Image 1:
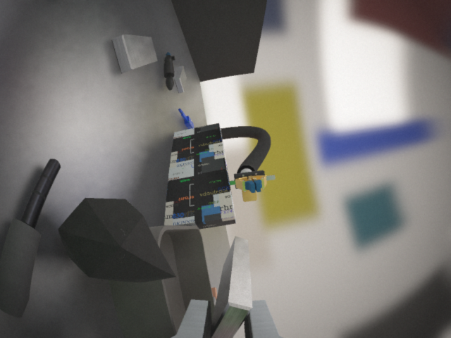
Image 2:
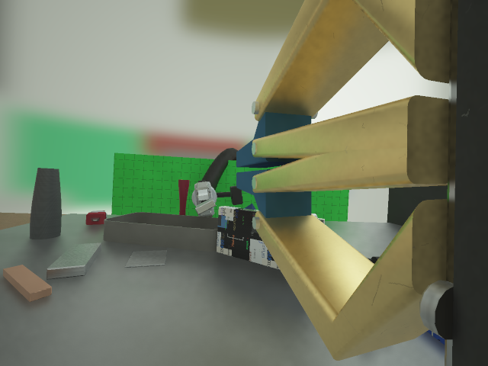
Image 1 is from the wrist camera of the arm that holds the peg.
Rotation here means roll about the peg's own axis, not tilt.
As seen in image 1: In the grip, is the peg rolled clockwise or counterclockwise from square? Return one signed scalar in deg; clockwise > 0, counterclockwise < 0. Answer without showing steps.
+18.8

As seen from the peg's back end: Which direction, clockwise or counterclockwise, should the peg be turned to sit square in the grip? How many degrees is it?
counterclockwise, 18.8°

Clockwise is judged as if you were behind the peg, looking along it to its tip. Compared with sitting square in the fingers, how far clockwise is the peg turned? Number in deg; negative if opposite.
+18.8

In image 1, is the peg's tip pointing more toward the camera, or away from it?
away
